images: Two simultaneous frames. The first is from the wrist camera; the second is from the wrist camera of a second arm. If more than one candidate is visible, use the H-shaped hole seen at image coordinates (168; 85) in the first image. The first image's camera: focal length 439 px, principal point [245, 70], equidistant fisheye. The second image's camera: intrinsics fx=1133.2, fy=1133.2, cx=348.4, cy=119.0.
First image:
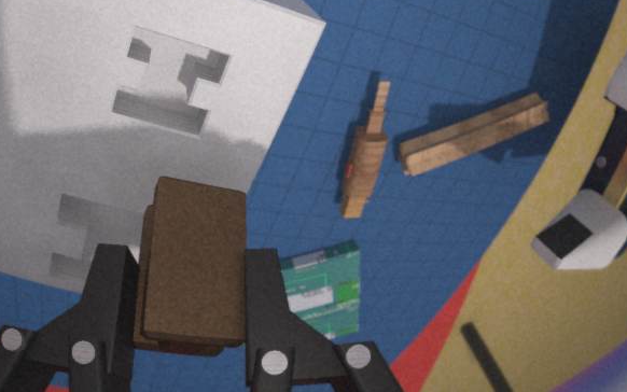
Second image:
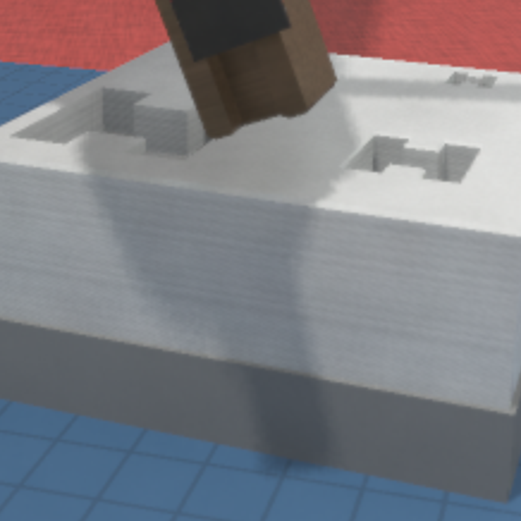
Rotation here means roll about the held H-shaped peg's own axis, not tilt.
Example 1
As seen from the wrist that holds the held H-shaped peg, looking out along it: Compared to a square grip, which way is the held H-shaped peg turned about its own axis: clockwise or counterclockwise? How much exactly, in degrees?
Clockwise, 20 degrees

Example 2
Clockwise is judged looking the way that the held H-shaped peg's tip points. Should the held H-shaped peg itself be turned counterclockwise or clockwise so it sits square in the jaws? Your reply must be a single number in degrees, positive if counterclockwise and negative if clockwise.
+20
